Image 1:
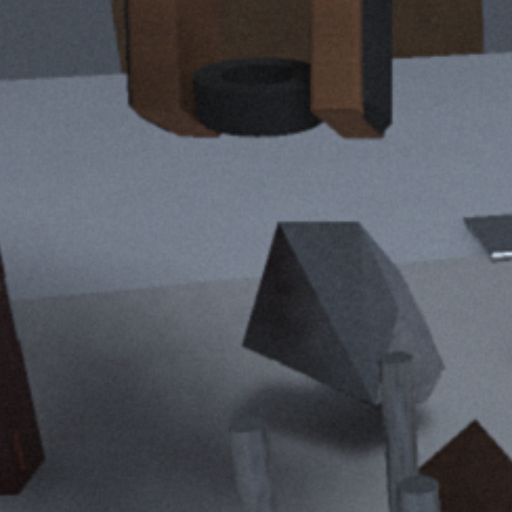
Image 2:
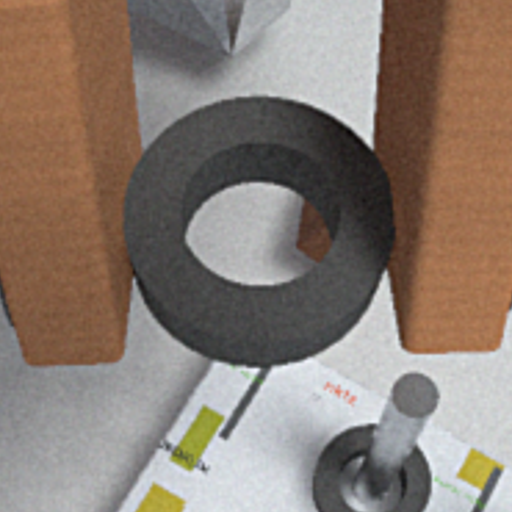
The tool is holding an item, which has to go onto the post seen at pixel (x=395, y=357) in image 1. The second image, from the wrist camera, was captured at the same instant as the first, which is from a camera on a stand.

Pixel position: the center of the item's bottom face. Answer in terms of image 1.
[263, 118]
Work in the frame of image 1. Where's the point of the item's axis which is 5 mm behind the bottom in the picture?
[260, 88]
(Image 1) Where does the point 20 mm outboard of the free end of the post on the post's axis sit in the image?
[389, 254]
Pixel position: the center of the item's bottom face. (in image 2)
[257, 247]
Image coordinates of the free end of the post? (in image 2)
[415, 395]
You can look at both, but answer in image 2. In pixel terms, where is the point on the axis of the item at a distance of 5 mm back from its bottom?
[259, 223]
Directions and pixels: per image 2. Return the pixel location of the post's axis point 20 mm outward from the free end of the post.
[442, 339]
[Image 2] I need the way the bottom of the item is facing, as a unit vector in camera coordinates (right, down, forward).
[-0.09, 0.28, 0.96]
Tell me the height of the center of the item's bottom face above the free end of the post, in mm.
43.9
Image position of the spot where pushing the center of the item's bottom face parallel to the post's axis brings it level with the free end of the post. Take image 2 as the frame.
[259, 403]
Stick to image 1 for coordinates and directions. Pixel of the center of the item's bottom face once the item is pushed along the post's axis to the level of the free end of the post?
[288, 355]
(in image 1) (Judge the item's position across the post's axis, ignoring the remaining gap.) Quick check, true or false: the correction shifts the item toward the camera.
True
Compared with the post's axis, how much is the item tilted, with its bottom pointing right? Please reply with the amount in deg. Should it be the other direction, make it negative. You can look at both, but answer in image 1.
-1
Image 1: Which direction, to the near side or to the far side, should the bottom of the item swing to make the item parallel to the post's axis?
near side
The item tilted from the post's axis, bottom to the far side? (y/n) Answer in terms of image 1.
yes
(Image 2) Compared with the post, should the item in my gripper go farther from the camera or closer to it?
It should go farther from the camera.
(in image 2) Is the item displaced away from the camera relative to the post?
No
